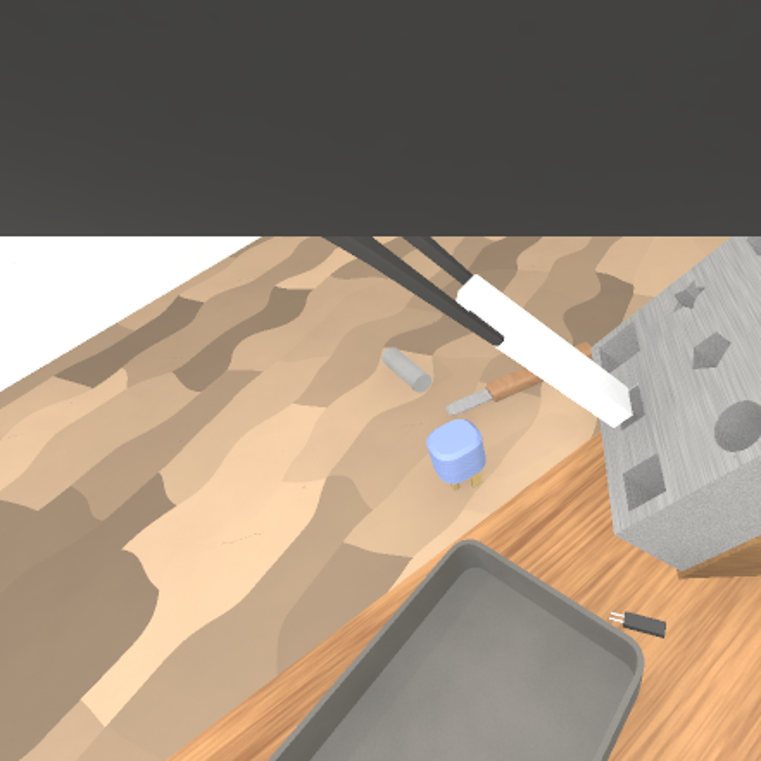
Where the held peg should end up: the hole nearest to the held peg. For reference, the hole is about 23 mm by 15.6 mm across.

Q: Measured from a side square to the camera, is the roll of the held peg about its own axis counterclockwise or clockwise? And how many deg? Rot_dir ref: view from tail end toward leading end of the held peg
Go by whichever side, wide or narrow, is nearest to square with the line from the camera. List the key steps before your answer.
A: Across its leading end, its midline runs from (613, 413) to (629, 401)
Square to the camera, that would run from (614, 416) to (627, 398)
So it's rolled about 31° clockwise
So: clockwise, 31°
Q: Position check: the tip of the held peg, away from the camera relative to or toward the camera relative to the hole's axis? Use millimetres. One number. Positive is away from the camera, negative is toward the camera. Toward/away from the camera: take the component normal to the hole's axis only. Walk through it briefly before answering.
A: Leading end at (621, 407), hole at (629, 406)
Gap along the axis ≈ 7.6 mm
Pushed straight in, it lands at (631, 414)
Its miss has a component of 6.1 px toward the camera
Scale that way ≈ 1.17 px/mm
Offset = 6.1 / 1.17 = 5.2 mm
So: -5.2
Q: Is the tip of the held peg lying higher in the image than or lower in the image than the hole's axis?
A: lower
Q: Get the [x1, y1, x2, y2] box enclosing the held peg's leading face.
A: [611, 389, 632, 427]
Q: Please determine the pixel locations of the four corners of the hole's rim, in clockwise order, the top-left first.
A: (615, 399), (637, 384), (644, 414), (620, 430)
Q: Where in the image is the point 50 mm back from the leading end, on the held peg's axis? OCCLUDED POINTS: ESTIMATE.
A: (551, 357)
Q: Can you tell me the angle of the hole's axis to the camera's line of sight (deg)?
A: 53°
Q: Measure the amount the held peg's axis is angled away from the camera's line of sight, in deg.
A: 54°
